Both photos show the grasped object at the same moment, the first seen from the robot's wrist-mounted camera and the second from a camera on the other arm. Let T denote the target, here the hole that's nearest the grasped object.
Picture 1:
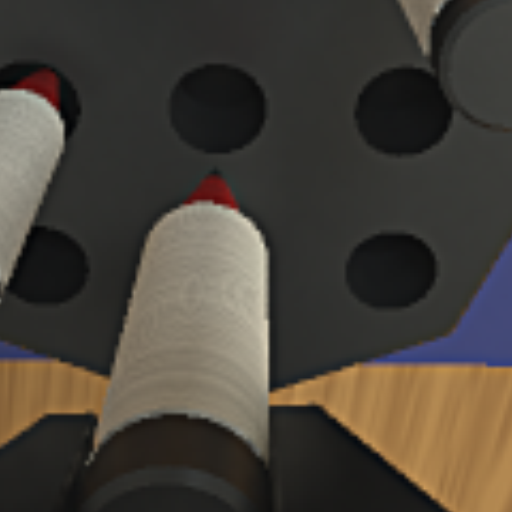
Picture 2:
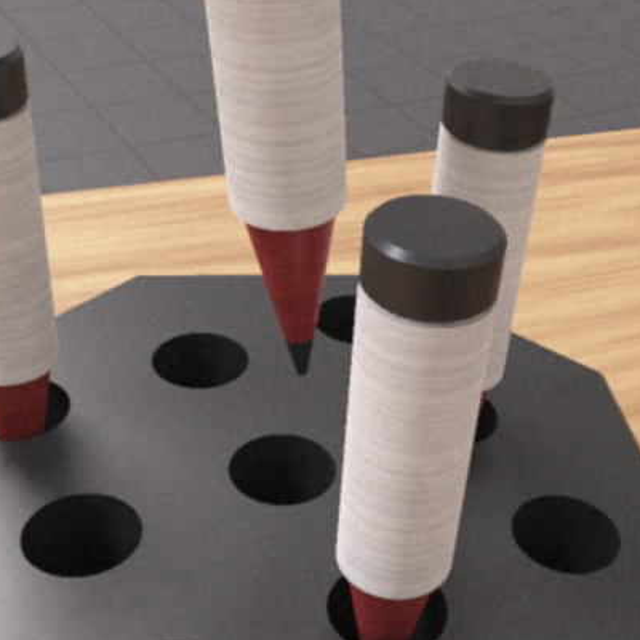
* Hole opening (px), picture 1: (217, 109)
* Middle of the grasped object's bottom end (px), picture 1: (215, 173)
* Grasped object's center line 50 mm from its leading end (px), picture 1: (199, 308)
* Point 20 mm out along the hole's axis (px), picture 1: (214, 153)
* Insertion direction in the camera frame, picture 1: [0.00, -0.36, 0.93]
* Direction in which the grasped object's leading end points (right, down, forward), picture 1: [0.01, -0.25, 0.97]
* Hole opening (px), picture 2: (282, 468)
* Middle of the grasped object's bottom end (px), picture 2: (302, 372)
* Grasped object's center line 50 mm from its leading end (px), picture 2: (282, 114)
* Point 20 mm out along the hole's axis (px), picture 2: (285, 384)
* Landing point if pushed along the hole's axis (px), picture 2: (297, 462)
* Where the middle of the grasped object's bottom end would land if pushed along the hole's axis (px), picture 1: (218, 124)

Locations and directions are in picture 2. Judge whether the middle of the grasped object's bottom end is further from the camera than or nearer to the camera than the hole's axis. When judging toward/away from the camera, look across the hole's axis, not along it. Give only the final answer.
Further

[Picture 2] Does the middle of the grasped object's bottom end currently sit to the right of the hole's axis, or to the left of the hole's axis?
Right

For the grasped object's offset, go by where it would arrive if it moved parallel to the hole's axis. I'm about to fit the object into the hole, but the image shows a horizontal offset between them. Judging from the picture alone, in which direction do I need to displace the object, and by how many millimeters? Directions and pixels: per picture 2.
Left, 2.8 mm.

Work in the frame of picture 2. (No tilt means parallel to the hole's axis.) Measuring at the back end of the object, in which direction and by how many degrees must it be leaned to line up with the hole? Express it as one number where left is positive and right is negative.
-5°

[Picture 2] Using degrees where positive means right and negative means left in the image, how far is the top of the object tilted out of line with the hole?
-5°

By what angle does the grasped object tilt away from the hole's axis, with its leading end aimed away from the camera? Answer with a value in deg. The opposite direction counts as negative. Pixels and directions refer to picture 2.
4

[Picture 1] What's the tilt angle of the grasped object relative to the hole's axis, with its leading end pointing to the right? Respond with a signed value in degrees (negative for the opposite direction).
1

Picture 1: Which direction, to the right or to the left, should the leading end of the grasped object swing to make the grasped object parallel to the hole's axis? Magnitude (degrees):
Left, 1°
